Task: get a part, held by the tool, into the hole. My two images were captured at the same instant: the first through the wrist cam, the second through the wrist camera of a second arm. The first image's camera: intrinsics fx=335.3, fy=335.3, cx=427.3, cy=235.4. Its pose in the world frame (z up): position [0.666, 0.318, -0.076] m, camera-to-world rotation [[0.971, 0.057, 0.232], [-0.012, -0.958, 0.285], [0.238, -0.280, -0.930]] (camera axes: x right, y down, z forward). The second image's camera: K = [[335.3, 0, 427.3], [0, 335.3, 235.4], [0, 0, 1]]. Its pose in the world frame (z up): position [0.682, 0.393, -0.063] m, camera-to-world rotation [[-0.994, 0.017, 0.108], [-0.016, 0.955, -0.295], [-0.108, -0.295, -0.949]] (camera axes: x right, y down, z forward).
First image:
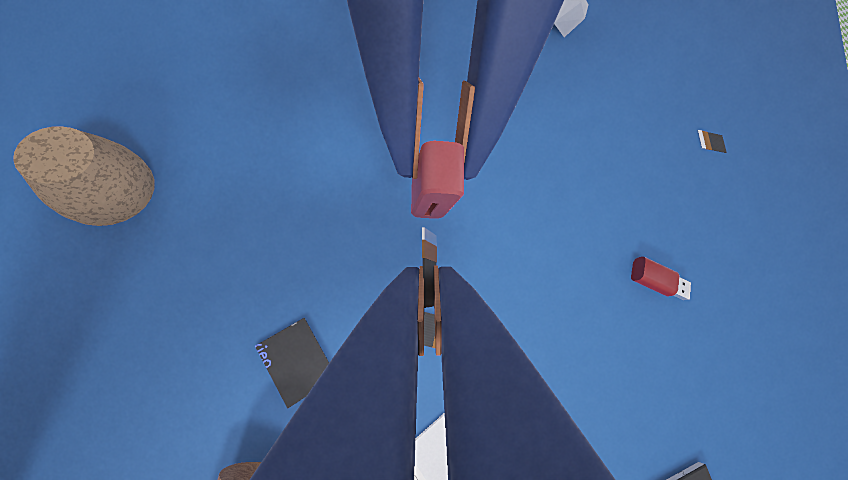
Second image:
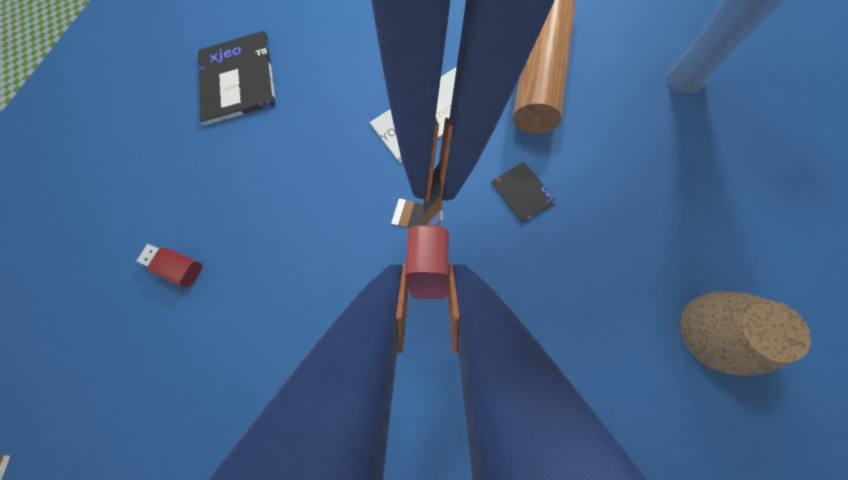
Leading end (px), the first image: (429, 231)
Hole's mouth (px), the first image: (430, 210)
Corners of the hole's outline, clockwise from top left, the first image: (432, 203), (438, 203), (429, 215), (424, 215)
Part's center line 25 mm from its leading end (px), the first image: (430, 304)
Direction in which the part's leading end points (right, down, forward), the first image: [-0.01, -0.99, 0.17]
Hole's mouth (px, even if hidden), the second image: (430, 248)
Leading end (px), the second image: (432, 229)
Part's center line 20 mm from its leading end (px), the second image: (432, 184)
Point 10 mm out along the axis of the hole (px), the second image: (431, 224)
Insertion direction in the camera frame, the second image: [-0.03, 0.91, -0.40]
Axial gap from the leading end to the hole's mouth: 7.9 mm
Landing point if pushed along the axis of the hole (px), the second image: (431, 248)
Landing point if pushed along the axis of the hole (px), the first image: (430, 210)
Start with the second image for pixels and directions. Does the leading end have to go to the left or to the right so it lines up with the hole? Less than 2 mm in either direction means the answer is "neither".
neither
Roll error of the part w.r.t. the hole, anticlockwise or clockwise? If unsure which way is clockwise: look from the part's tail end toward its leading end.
Anticlockwise
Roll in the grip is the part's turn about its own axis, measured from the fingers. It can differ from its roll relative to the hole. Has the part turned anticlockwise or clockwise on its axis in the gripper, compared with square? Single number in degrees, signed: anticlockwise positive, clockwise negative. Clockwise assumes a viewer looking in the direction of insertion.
15
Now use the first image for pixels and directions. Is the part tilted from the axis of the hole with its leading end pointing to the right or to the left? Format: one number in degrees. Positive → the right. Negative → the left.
-2
